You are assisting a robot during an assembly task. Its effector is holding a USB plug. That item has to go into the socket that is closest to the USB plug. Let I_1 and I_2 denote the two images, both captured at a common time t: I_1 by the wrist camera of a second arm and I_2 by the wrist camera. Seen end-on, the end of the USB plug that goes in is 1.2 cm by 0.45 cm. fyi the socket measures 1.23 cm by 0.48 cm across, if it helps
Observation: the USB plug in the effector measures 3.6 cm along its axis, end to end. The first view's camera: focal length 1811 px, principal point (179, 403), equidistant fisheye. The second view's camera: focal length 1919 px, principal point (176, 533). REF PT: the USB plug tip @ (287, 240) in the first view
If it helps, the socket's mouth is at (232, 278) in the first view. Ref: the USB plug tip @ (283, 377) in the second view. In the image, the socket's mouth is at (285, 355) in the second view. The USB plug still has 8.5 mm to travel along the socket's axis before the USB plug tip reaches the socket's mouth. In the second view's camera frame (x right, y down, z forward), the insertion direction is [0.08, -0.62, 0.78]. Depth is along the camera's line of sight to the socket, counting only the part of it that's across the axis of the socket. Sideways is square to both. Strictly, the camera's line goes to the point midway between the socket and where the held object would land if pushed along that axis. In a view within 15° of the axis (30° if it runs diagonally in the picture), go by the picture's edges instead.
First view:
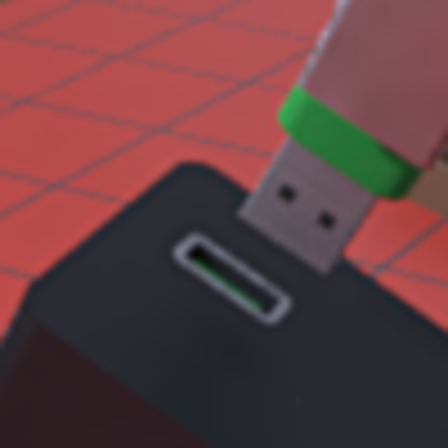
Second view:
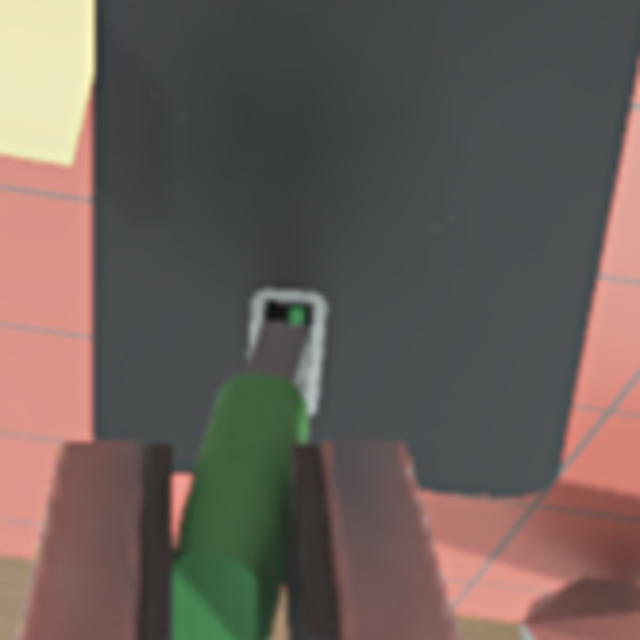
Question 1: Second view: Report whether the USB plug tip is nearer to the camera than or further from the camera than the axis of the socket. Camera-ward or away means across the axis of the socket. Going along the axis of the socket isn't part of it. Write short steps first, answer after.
The second view: leading end at (283, 377), socket at (285, 355)
The first view: leading end at (287, 240), socket at (232, 278)
Let g be the gap along the axis, d the offset away from the second view's camera, and s the offset to the right in the second view
s ≈ 0.0 mm
In the second view it looks 2.0 mm out along the axis: 0.55 g + 0.84 d = 2.0
In the first view it looks 6.9 mm out along the axis: 0.84 g + 0.07 d - 0.54 s = 6.9
Solving: g = 8.5 mm, d = -3.2 mm
Answer: Nearer
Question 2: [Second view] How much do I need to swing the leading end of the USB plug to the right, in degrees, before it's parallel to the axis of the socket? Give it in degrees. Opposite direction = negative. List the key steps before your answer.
Leading end at (283, 377)
30 mm back along its center line: (225, 583)
If it were straight, that would be at (269, 589)
The difference has a component of 44.9 px to the left
At about 12.69 px/mm, that's 44.9 / 12.69 = 3.5 mm
Its tail end leans asin(3.5 / 30) = 7° that way, so its leading end points to the right
Answer: -7
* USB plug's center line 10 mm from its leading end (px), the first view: (331, 171)
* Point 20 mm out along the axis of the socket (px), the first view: (310, 148)
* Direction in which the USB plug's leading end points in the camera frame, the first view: [-0.46, 0.72, 0.51]
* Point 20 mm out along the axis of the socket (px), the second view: (277, 480)
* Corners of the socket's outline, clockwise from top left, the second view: (263, 298), (315, 302), (305, 409), (256, 406)
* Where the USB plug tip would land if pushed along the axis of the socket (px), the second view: (286, 327)
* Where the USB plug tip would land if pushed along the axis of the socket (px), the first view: (254, 294)
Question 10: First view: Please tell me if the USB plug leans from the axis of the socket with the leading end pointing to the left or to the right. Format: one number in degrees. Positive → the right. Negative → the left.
-1
